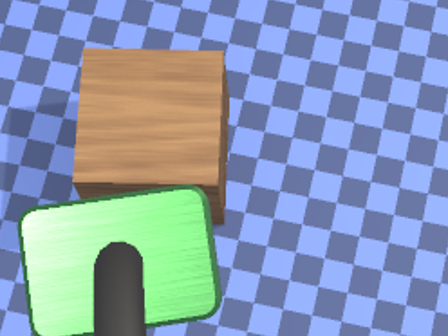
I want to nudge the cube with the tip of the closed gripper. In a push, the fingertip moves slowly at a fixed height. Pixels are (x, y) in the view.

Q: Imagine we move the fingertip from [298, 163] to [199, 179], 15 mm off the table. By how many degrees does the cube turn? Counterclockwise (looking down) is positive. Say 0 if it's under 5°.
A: -32
